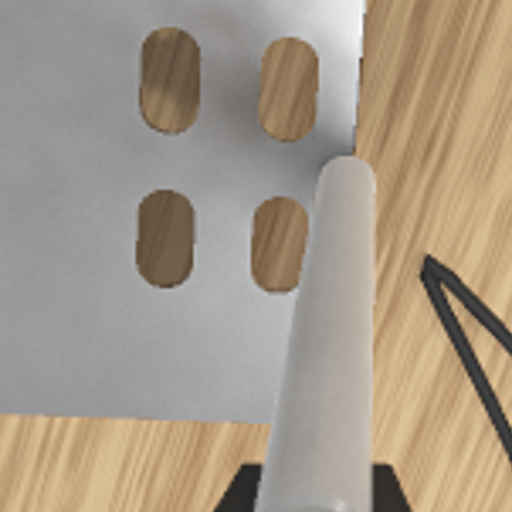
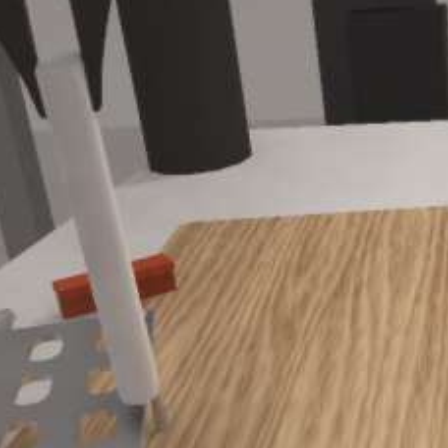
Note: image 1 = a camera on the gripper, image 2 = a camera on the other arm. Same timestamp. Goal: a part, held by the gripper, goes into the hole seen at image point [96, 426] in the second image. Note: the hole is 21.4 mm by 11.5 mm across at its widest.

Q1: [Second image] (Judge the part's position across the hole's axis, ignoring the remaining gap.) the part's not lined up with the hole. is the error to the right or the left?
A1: to the right
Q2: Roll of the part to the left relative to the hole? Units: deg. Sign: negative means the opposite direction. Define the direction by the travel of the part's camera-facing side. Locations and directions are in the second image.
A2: -1
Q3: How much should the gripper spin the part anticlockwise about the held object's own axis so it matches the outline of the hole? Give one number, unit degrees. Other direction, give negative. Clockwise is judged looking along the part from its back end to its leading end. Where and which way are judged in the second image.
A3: -1
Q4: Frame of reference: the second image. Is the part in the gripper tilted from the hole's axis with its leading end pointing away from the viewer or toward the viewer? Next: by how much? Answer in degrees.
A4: away, 3°
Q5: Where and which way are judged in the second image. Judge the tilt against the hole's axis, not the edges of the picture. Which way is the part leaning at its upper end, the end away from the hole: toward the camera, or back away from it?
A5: Toward the camera
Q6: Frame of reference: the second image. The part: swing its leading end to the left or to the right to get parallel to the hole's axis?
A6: left
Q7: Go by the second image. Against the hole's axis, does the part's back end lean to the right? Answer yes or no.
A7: no
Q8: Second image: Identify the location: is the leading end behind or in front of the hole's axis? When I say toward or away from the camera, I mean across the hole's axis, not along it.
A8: behind
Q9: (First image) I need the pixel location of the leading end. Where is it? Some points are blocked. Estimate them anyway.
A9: (346, 204)
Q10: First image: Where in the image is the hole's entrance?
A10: (279, 246)
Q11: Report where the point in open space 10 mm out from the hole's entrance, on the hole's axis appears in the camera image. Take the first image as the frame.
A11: (274, 264)
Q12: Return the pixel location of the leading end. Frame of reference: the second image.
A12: (139, 388)
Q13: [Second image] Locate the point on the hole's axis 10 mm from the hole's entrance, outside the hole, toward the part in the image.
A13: (89, 396)
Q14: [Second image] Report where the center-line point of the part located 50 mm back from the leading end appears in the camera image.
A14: (101, 233)
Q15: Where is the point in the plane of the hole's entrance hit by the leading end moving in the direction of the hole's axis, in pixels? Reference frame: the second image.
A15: (142, 402)
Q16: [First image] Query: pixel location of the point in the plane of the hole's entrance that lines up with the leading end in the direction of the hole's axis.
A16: (346, 197)
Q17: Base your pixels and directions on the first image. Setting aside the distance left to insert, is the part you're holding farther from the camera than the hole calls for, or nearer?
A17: Nearer
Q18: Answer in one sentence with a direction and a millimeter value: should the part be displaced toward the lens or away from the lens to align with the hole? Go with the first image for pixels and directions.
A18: It should be displaced 12.5 mm away from the lens.
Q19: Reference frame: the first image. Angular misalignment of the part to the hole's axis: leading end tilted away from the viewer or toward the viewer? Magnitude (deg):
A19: toward, 4°
